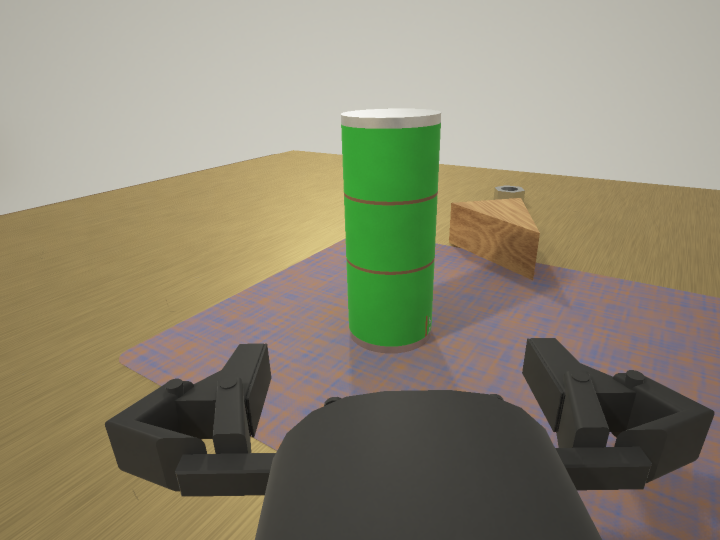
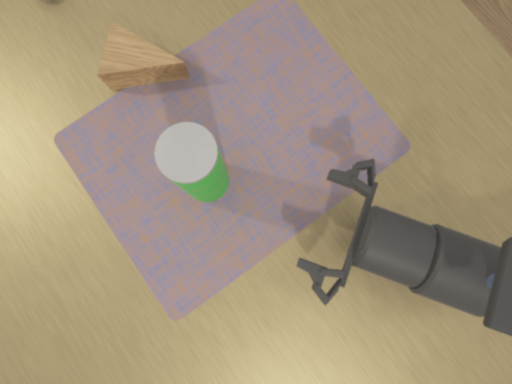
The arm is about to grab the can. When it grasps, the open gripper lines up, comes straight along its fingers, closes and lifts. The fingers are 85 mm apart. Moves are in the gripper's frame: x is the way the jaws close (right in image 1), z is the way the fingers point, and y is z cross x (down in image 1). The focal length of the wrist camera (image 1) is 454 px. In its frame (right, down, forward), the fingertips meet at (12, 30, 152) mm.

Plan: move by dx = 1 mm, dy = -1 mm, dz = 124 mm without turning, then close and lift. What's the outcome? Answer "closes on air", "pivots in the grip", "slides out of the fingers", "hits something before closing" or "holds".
holds

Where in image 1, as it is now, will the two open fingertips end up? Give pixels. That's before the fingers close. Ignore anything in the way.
(310, 233) and (456, 230)
